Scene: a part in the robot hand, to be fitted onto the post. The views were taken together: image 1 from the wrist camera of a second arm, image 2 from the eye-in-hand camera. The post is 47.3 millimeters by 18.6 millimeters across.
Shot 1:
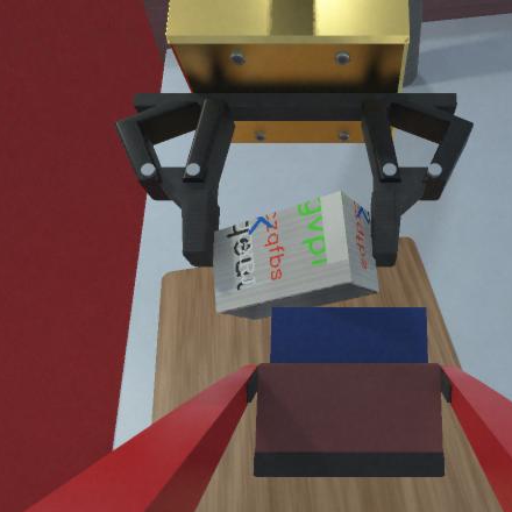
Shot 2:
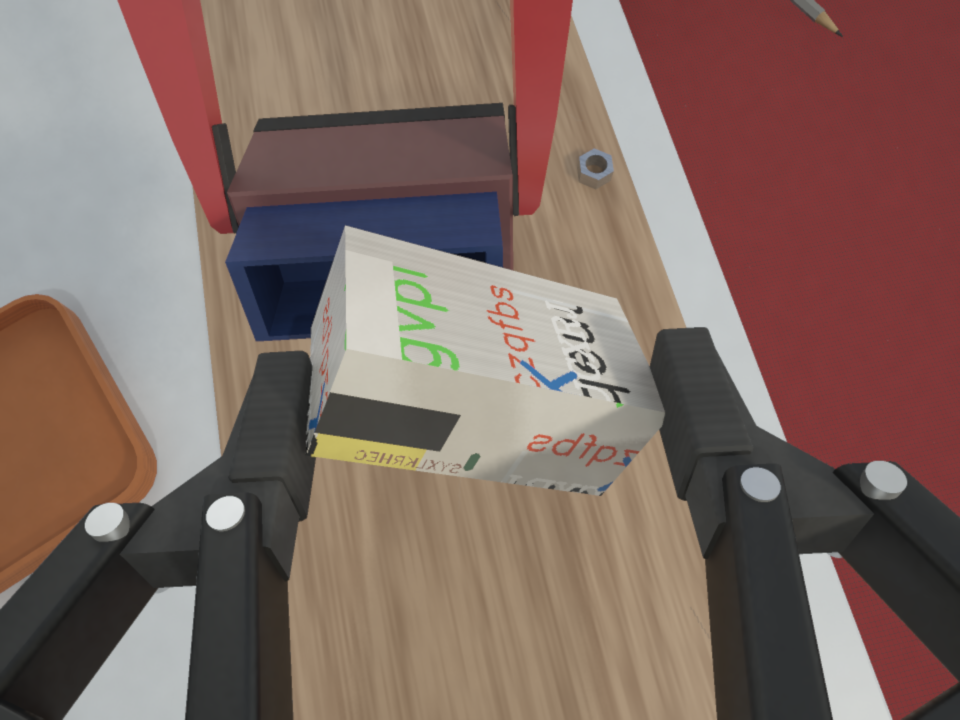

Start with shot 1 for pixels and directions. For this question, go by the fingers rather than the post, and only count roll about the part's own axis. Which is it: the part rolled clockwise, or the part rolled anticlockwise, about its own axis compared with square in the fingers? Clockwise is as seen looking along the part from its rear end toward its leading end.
Clockwise
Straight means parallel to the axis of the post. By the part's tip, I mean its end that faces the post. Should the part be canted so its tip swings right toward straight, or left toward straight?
Left
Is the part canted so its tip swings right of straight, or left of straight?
Right
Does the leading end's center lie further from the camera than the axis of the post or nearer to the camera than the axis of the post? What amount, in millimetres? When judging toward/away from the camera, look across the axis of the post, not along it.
Further, 3 mm
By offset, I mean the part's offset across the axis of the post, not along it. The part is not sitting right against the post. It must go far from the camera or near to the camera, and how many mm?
Near to the camera, by 3 mm.
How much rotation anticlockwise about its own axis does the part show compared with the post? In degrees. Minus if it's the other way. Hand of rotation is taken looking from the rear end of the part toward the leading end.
-26
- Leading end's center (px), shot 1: [297, 303]
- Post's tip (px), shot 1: [349, 313]
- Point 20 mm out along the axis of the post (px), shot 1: [349, 253]
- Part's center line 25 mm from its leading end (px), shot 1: [290, 231]
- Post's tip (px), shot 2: [372, 296]
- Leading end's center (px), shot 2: [467, 311]
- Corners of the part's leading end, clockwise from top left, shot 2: [345, 224], [616, 297], [561, 378], [311, 326]
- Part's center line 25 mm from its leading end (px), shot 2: [490, 417]
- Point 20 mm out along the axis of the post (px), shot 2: [362, 376]
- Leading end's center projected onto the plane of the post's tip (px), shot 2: [467, 298]
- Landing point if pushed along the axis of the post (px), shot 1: [297, 314]
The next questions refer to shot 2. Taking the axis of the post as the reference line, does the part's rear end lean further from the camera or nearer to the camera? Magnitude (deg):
Nearer, 1 degree
